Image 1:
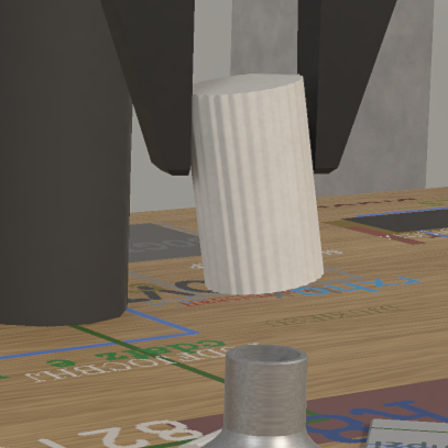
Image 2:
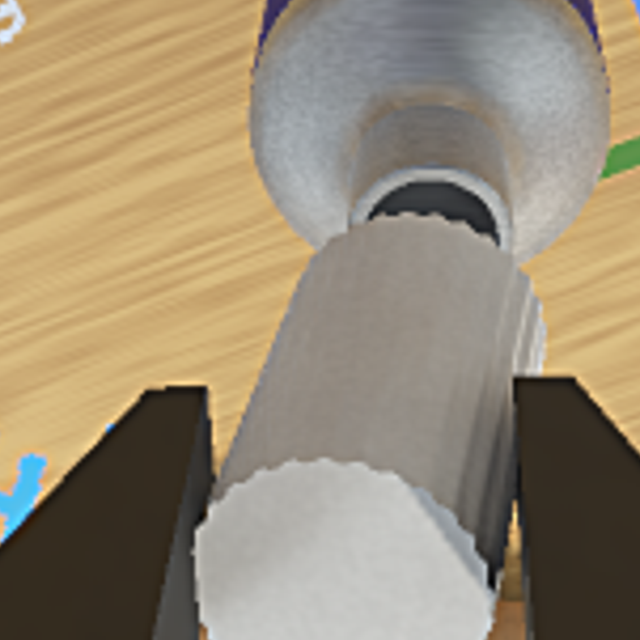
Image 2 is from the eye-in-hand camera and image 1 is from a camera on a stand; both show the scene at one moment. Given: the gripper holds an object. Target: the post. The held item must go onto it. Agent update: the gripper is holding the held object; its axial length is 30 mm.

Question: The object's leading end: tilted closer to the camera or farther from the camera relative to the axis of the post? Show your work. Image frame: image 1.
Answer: If it were straight, the object would be seen about 79° from end-on
It's seen about 76° from end-on
Its tail end leans 79 - 76 = 3° closer to the camera, so its leading end points farther from the camera
So: farther
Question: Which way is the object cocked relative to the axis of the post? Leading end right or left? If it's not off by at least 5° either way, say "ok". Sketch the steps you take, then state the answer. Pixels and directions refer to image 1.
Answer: Leading end at [264, 278]
20 mm back along its center line: [249, 147]
If it were straight, that would be at [268, 145]
The difference has a component of 19.1 px left
At about 6.79 px/mm, that's 19.1 / 6.79 = 2.8 mm
Its tail end leans asin(2.8 / 20) = 8° that way, so its leading end points right
So: right
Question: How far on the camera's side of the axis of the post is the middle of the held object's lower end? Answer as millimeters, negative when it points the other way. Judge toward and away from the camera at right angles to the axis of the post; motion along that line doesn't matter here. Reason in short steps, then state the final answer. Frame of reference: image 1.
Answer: Image 1: leading end at [264, 278], post at [266, 353]
Image 2: leading end at [418, 326], post at [430, 241]
Let g be the gap along the axis, d the offset away from image 1's camera, and s the offset to the right in image 1
s ≈ -0.7 mm
In image 1 it looks 11.2 mm out along the axis: 0.97 g + 0.23 d = 11.2
In image 2 it looks 5.9 mm out along the axis: 0.46 g - 0.86 d + 0.23 s = 5.9
Solving: g = 11.7 mm, d = -0.8 mm
So: 0.8
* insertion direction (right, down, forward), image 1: [-0.03, 0.99, 0.17]
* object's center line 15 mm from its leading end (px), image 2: [382, 447]
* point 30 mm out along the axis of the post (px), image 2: [432, 465]
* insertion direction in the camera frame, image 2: [0.00, -0.35, 0.94]
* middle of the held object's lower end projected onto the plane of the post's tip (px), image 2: [418, 248]
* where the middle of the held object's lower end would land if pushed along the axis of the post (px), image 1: [262, 354]
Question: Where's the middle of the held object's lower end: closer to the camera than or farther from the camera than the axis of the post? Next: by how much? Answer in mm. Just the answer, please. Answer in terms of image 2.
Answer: 0.6 mm farther
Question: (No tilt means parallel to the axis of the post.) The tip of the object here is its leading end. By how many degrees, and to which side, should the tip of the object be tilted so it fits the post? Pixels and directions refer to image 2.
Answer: 9° to the left
